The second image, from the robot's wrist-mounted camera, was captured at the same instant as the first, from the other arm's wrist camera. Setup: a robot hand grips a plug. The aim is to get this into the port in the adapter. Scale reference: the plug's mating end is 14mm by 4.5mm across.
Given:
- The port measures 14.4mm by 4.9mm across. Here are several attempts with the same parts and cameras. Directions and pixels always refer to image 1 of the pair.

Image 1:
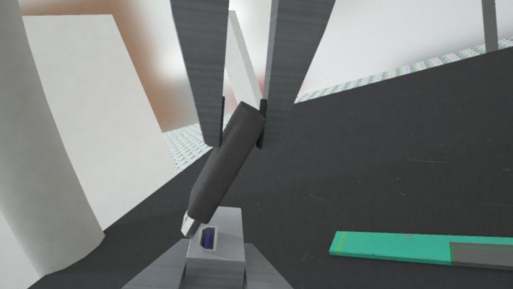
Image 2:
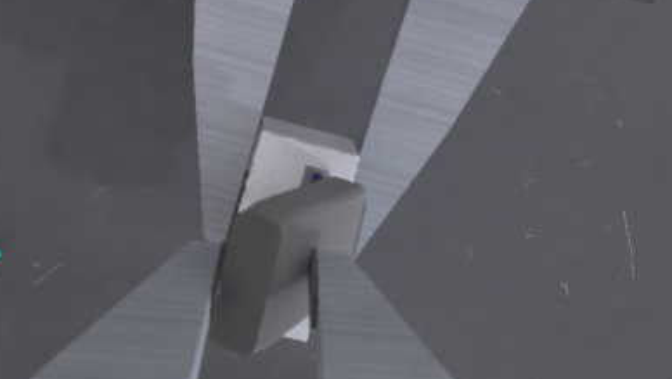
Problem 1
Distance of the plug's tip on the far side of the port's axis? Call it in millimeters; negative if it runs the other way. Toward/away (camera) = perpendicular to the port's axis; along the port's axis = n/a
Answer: 0.5

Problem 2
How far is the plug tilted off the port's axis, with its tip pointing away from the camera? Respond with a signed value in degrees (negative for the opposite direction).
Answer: 4

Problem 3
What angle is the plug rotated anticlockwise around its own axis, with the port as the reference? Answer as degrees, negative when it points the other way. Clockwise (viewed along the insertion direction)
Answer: 3

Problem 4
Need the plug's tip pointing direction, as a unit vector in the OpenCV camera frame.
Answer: [-0.46, 0.83, 0.32]

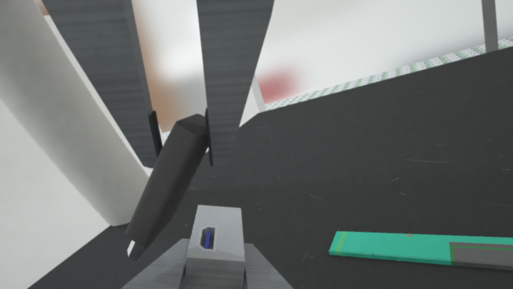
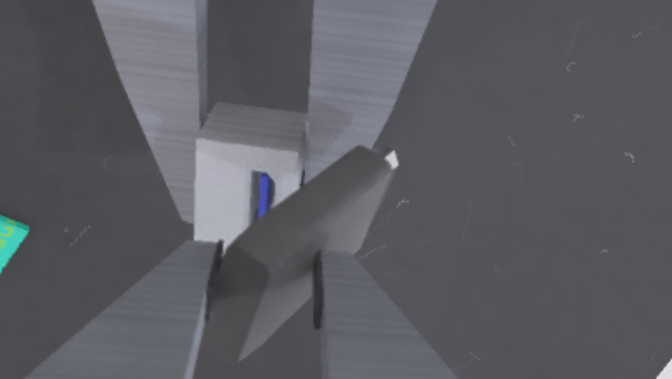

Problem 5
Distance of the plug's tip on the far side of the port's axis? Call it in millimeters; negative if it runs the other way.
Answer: -5.9

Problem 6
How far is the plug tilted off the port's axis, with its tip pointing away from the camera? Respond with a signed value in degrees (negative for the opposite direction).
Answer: 9

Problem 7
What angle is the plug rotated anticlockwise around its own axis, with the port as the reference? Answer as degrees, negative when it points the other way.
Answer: -14

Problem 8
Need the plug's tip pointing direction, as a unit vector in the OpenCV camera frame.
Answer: [-0.44, 0.82, 0.37]

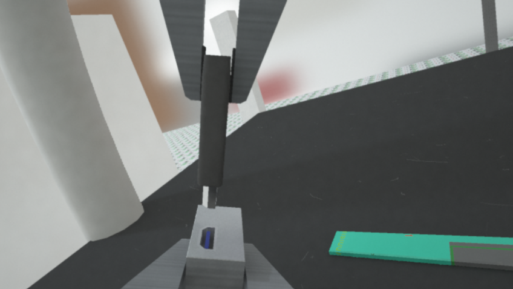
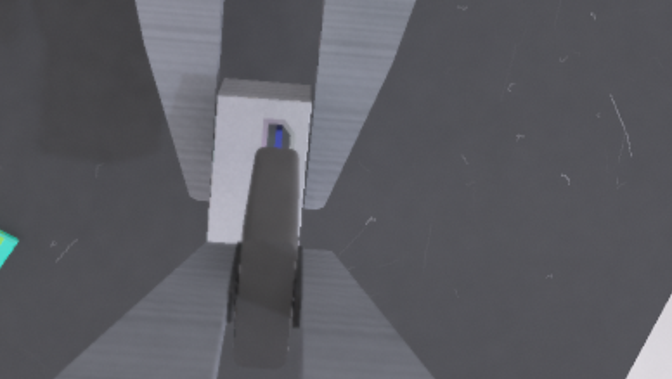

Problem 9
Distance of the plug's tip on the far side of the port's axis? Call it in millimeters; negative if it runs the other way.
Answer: 0.0

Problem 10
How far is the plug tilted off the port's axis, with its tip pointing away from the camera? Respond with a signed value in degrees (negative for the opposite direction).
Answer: 0

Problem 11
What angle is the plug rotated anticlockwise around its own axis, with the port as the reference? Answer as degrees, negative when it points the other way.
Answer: 0

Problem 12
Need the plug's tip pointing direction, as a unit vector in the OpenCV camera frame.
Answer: [-0.07, 0.95, 0.32]
